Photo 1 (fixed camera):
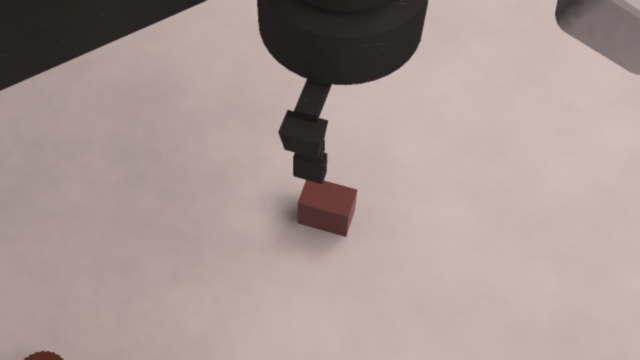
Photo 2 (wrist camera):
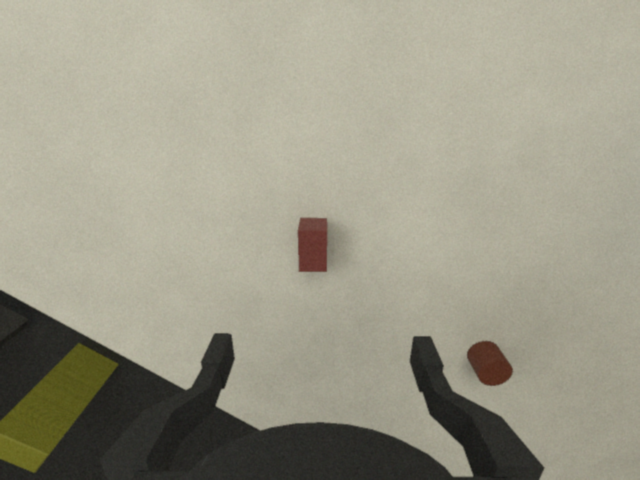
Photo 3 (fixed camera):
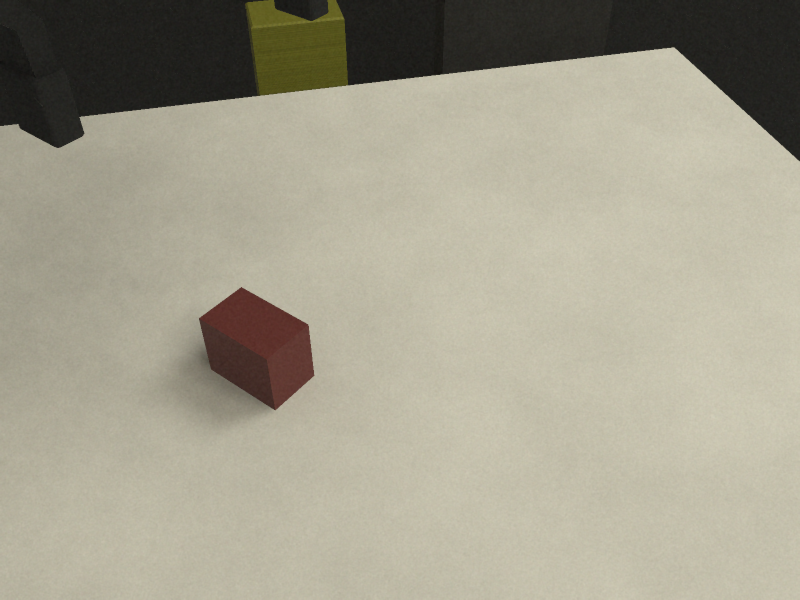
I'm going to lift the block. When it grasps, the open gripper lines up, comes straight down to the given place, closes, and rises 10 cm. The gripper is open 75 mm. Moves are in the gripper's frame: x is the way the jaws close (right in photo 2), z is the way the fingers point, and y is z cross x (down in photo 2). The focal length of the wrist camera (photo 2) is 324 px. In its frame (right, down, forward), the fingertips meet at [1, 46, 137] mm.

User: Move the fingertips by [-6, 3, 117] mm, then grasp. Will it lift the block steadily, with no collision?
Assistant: Yes

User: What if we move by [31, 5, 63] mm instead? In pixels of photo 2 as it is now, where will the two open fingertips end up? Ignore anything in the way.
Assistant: [311, 280] and [435, 281]

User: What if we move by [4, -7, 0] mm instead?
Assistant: [240, 333] and [421, 335]
